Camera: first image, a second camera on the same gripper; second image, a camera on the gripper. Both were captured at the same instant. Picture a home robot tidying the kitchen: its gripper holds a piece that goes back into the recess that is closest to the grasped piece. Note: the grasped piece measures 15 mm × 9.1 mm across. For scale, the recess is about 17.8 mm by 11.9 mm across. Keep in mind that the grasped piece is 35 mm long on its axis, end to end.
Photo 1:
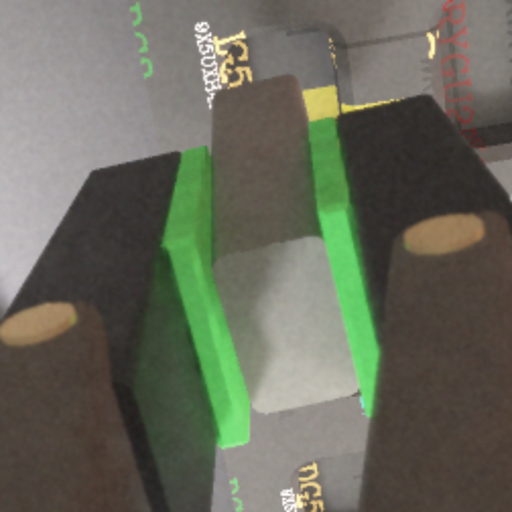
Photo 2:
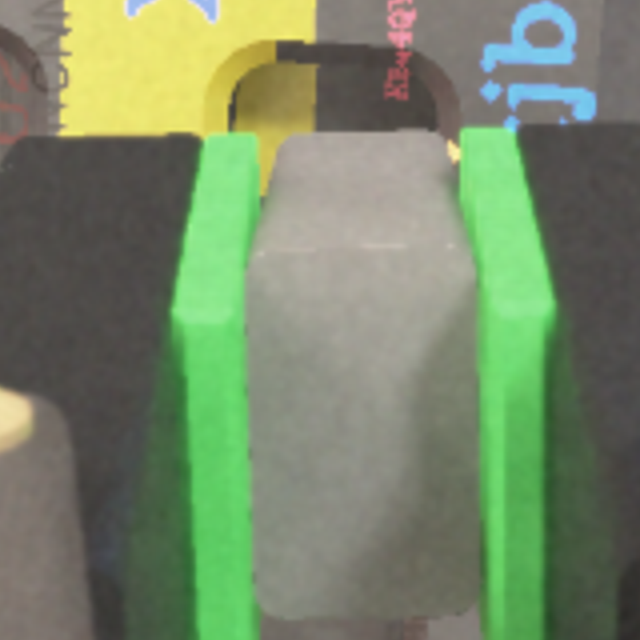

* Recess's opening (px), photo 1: (288, 112)
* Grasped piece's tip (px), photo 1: (270, 148)
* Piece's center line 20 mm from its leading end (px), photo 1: (279, 238)
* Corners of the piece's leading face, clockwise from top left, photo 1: (208, 92), (297, 71), (329, 202), (244, 222)
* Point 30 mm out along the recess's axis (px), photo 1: (317, 245)
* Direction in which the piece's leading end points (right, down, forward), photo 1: [-0.03, -0.46, 0.89]
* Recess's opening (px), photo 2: (325, 224)
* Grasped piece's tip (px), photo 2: (365, 273)
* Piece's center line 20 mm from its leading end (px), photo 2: (364, 353)
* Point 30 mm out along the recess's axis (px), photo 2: (295, 307)
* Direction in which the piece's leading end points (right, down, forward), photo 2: [0.02, -0.20, 0.98]
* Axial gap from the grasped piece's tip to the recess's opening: 10.7 mm
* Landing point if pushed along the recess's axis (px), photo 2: (371, 246)
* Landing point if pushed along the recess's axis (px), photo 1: (262, 107)
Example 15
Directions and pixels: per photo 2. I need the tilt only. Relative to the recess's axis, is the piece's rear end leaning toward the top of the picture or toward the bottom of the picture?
Down
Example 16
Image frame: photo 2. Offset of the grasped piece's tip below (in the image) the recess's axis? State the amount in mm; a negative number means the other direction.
1.2
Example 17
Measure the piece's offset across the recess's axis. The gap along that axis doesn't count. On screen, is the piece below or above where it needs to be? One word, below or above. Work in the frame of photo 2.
below
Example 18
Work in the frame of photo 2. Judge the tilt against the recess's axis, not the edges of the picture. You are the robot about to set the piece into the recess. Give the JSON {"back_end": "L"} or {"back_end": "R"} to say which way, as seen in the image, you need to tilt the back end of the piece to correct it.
{"back_end": "L"}
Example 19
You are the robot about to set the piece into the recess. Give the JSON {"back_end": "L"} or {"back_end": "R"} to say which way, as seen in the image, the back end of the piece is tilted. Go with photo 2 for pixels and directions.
{"back_end": "R"}
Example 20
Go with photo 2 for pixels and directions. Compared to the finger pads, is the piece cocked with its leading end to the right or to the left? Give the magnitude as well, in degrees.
0°
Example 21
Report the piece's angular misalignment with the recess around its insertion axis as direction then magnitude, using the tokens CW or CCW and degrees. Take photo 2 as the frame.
CCW 5
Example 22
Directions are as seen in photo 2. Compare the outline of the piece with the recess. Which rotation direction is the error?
Counterclockwise
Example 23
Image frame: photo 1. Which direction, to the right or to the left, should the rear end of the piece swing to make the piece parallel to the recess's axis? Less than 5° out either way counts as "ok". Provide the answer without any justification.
ok
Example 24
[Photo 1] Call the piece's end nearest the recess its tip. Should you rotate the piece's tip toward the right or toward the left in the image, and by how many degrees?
Toward the left, 2°
